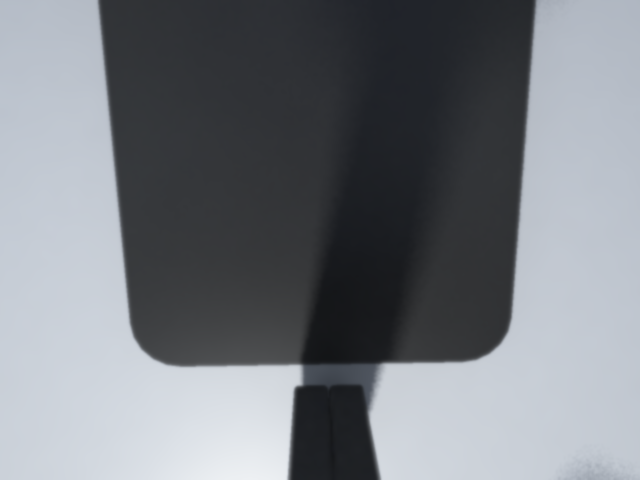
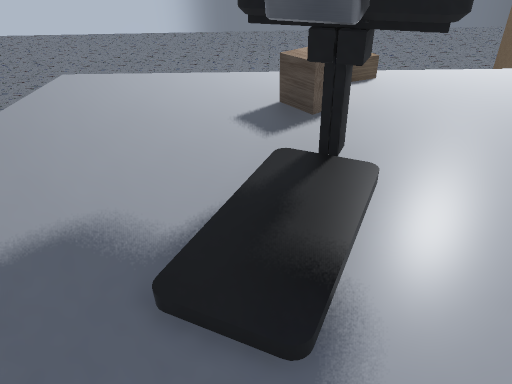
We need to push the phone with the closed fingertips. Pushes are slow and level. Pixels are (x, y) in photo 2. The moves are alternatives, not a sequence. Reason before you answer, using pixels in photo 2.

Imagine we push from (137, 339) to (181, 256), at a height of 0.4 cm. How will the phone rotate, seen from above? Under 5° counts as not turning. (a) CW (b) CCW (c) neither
Center of mass: (287, 220)
Looking along the push, its line passes 5.1 cm left of the center of mass.
Pushing on the left turns it clockwise.
Answer: a

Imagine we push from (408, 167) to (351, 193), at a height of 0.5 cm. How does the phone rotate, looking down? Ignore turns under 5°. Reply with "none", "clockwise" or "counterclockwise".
Center of mass: (287, 220)
Looking along the push, its line passes 0.1 cm left of the center of mass.
The fingertip meets that side 56° from head-on, so it slides along it, and the force ends up right of the center of mass.
That turns it counterclockwise.
Answer: counterclockwise

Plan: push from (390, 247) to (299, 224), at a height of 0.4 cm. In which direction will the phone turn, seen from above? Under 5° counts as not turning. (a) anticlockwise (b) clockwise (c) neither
Center of mass: (287, 220)
The line of the push goes through the center of mass.
That leaves almost no lever to turn it.
Answer: c

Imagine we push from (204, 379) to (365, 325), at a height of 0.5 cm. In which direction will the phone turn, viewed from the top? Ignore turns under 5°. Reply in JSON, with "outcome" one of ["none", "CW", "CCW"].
Center of mass: (287, 220)
Looking along the push, its line passes 7.9 cm right of the center of mass.
Pushing on the right turns it counterclockwise.
Answer: {"outcome": "CCW"}

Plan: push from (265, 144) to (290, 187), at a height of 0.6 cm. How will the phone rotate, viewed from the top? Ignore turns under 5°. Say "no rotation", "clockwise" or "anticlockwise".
Center of mass: (287, 220)
Looking along the push, its line passes 1.1 cm left of the center of mass.
Pushing on the left turns it clockwise.
Answer: clockwise

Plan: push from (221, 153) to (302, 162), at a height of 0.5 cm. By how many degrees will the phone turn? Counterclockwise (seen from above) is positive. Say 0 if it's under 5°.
Center of mass: (287, 220)
Looking along the push, its line passes 7.2 cm left of the center of mass.
Pushing on the left turns it clockwise.
Answer: -15
